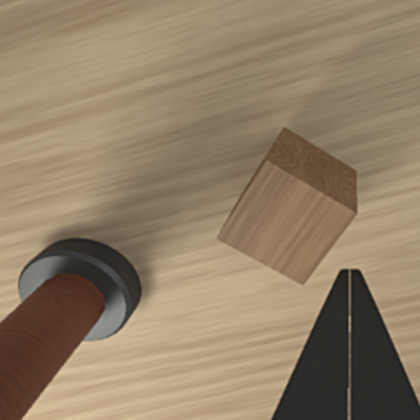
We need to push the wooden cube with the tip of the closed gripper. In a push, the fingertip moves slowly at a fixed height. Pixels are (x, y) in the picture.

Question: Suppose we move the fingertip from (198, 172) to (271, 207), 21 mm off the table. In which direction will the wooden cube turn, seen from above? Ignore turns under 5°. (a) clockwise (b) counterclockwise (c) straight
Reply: b
